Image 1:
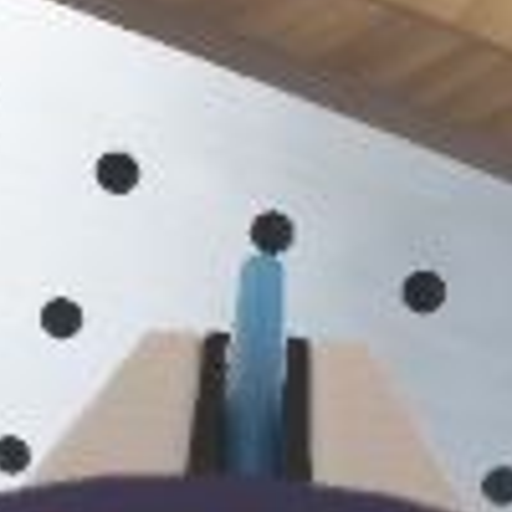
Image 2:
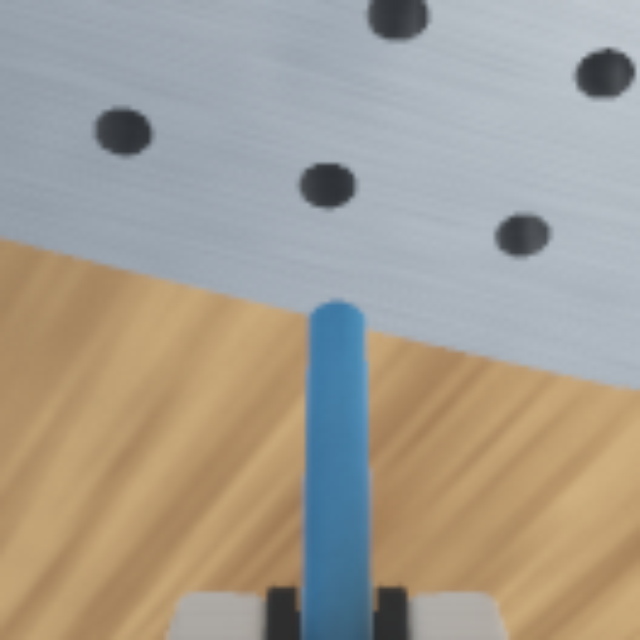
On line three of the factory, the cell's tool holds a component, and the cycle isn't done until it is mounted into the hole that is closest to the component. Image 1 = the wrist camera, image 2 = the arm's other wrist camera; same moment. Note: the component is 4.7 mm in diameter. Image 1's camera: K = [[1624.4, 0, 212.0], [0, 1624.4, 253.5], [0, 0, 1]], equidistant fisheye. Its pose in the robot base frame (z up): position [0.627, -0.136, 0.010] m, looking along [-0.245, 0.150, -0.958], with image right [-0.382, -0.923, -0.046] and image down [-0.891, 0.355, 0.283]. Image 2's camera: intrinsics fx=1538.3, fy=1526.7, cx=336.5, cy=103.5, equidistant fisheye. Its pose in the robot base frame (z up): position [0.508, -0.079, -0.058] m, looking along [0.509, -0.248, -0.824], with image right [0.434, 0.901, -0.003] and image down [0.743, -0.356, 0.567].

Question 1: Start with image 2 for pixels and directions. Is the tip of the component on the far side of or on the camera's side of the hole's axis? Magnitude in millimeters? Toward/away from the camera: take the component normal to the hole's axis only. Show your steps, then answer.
Image 2: tip at [337, 323], hole at [327, 185]
Image 1: tip at [262, 274], hole at [272, 232]
Let g be the gap along the axis, d the offset away from image 2's camera, and s the offset to the right in image 2
s ≈ 0.9 mm
In image 2 it looks 11.0 mm out along the axis: 0.61 g + 0.79 d = 11.0
In image 1 it looks 4.3 mm out along the axis: 0.27 g - 0.96 d - 0.03 s = 4.3
Solving: g = 17.5 mm, d = 0.4 mm
Answer: far side, 0.4 mm

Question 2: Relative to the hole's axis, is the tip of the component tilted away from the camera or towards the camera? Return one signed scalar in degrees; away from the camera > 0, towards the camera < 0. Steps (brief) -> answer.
If it were straight, the component would be seen about 43° from end-on
It's seen about 41° from end-on
Its rear end leans 43 - 41 = 2° towards the camera, so its tip points away from the camera
Answer: 2
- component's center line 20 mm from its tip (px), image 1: [257, 347]
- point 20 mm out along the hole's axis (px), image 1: [270, 287]
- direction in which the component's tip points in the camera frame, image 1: [0.05, -0.32, 0.95]
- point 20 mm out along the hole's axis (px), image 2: [325, 341]
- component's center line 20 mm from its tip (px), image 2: [337, 508]
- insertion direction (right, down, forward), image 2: [0.00, -0.57, 0.82]
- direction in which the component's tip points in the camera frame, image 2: [0.00, -0.54, 0.84]
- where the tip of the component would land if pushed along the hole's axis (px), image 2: [337, 189]
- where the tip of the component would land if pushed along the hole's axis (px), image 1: [264, 228]

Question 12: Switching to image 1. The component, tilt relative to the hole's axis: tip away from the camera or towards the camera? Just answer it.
towards
